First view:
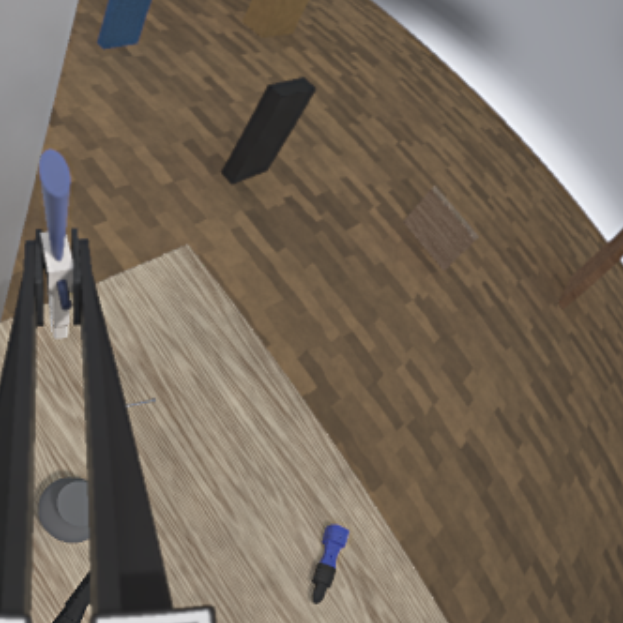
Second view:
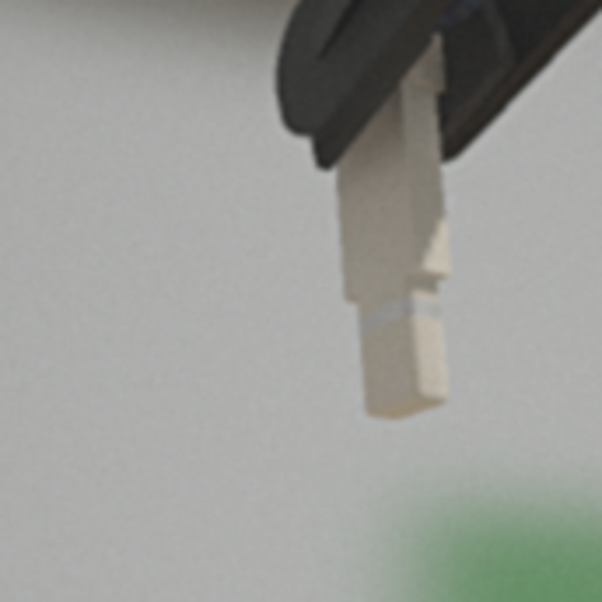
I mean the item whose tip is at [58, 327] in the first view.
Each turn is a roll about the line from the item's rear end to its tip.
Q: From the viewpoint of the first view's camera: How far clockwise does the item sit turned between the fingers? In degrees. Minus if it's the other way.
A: -9

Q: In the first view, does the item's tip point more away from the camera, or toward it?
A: away

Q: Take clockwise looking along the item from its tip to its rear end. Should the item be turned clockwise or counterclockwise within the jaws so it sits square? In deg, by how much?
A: counterclockwise, 9°

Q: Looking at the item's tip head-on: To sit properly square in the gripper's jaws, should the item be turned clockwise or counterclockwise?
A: counterclockwise
